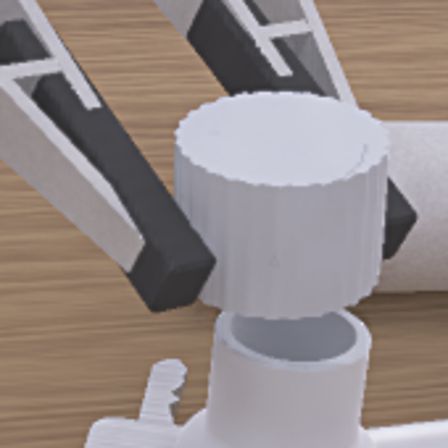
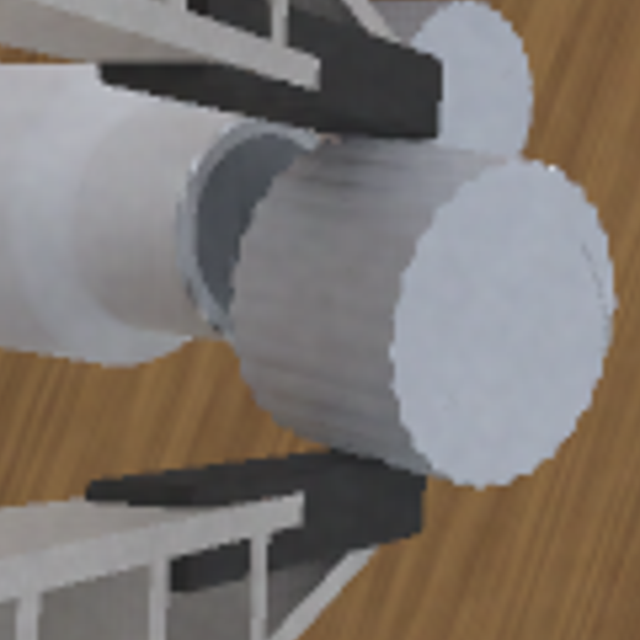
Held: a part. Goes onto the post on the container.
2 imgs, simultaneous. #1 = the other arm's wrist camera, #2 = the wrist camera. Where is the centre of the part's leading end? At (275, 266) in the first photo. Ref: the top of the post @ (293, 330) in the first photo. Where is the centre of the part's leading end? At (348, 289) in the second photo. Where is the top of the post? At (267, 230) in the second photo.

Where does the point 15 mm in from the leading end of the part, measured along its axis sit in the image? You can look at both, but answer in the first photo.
(282, 141)
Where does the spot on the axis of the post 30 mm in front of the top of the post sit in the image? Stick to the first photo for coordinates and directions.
(323, 77)
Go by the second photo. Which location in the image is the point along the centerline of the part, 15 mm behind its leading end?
(503, 324)
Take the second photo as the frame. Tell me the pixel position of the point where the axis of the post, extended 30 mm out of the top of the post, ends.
(579, 260)
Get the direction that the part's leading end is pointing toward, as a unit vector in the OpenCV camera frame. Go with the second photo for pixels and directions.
[-0.74, -0.21, 0.63]
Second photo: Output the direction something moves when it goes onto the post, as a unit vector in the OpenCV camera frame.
[-0.75, -0.14, 0.64]
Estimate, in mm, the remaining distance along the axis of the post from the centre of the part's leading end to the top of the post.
8.8 mm
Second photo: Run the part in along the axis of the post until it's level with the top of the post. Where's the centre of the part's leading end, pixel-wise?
(264, 280)
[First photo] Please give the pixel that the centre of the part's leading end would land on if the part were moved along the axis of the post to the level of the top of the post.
(267, 338)
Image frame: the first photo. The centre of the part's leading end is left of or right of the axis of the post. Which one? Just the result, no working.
left
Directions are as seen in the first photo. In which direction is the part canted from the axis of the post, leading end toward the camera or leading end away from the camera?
away
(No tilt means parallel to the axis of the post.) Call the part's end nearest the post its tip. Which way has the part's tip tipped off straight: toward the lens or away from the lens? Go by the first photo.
Away from the lens, by 3°.
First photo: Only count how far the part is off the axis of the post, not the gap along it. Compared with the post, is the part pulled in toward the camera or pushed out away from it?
Pulled in
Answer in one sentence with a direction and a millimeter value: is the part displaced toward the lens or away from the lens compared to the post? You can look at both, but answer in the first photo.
It is displaced 2.5 mm toward the lens.
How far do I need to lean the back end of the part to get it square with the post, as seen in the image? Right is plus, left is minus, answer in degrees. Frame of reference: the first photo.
3°
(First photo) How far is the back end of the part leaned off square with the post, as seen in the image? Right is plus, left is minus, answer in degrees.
-3°
